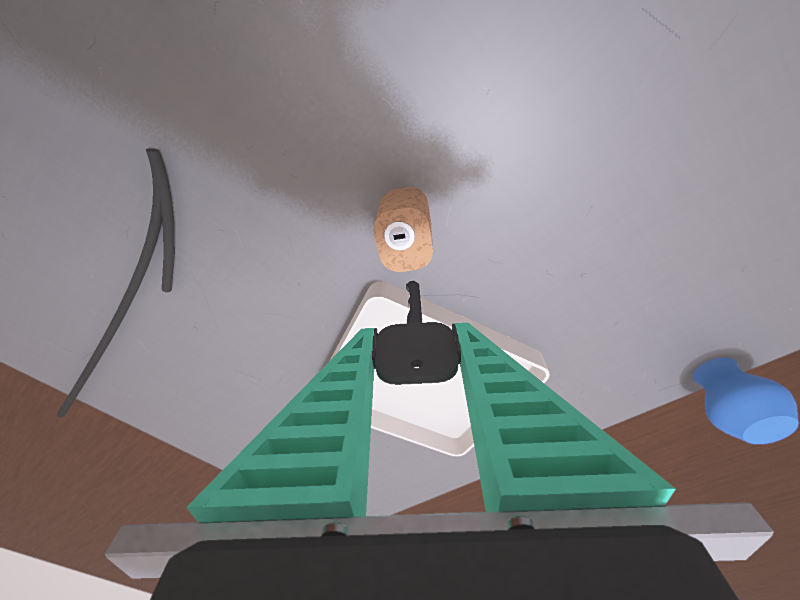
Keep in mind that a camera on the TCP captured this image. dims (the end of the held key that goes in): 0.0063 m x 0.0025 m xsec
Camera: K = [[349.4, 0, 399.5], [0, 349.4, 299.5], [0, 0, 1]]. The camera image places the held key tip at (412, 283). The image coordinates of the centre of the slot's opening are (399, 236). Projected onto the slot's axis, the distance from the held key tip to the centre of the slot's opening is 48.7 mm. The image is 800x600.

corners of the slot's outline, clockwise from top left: (393, 235), (404, 233), (405, 238), (394, 240)
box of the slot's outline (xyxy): [393, 233, 405, 240]
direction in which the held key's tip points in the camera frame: [0.00, -0.55, 0.84]
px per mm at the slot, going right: 1.7
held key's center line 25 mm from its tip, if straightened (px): (410, 315)
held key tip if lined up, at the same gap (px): (393, 280)
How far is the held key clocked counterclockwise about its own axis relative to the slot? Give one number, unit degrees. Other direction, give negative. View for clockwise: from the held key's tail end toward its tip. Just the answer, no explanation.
-7
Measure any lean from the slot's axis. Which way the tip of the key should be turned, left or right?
It should be turned to the right.
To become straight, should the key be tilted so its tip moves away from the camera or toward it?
It should be tilted so its tip moves toward the camera.
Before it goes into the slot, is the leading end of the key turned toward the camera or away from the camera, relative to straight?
away
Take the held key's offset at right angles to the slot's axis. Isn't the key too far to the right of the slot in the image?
Yes
